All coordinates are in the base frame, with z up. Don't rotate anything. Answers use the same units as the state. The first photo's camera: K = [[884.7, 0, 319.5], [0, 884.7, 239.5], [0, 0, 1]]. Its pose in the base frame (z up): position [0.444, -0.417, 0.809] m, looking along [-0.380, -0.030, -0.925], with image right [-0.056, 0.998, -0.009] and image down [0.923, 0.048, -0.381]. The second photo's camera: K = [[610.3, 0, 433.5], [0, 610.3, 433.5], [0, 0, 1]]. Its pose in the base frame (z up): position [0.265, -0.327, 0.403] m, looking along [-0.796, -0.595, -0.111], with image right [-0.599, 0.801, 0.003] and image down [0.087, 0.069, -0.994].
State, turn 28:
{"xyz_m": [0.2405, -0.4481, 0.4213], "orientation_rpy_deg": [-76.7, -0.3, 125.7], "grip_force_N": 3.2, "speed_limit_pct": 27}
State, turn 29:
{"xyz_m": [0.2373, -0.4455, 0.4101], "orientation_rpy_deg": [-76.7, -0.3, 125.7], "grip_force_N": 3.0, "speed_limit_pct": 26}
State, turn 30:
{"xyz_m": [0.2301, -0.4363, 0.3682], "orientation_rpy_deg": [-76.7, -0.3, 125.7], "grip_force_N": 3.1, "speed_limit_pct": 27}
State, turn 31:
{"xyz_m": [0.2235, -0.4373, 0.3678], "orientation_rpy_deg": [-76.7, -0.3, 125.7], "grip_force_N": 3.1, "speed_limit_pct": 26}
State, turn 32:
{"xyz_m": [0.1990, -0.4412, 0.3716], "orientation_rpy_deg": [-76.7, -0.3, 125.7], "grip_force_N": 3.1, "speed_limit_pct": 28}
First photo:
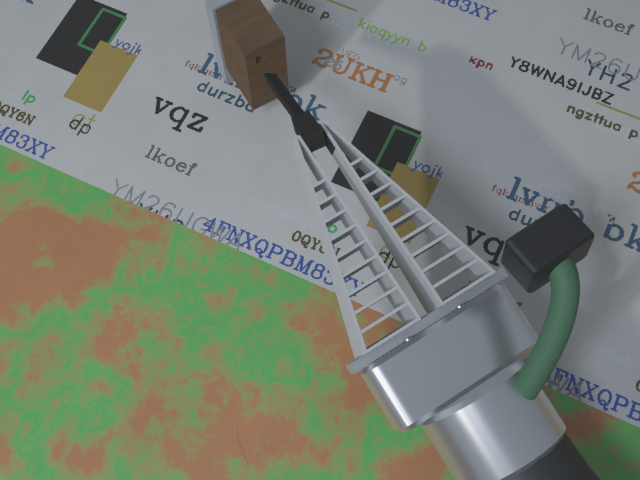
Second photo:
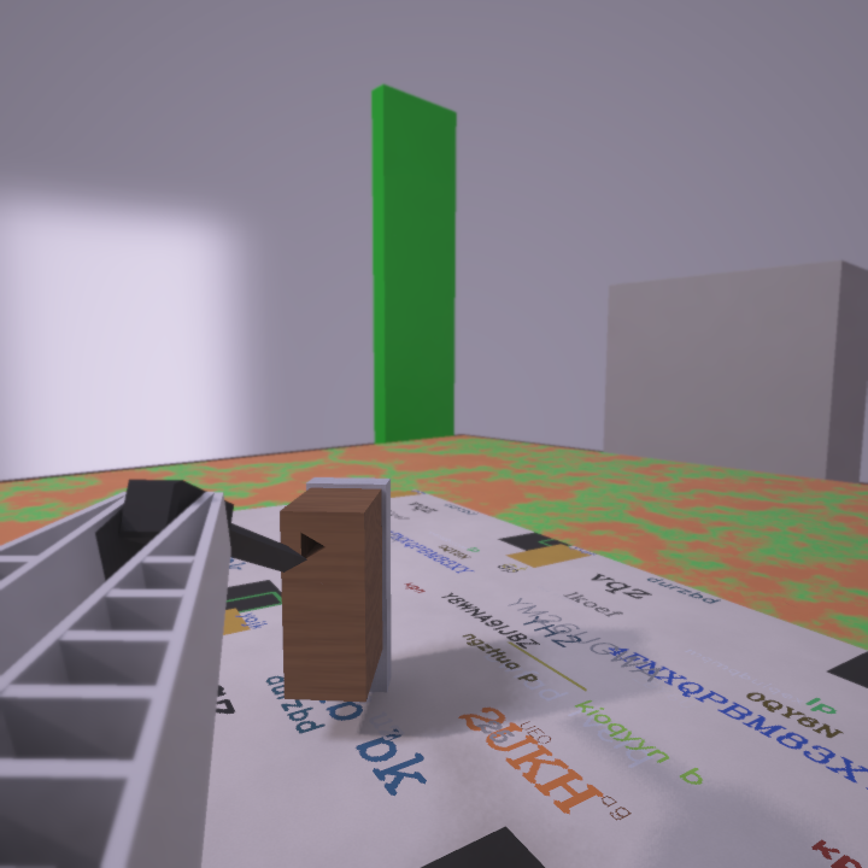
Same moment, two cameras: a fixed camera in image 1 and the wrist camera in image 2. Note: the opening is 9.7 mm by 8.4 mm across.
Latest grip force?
3.1 N

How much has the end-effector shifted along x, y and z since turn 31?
[-0.0245, -0.0039, 0.0038]

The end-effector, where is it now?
[0.1990, -0.4412, 0.3716]

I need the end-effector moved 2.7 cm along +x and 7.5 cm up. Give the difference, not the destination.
[0.0270, 0.0000, 0.0750]

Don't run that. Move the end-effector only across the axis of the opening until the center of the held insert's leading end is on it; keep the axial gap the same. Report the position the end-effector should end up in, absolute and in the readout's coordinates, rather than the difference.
[0.1982, -0.4400, 0.3714]
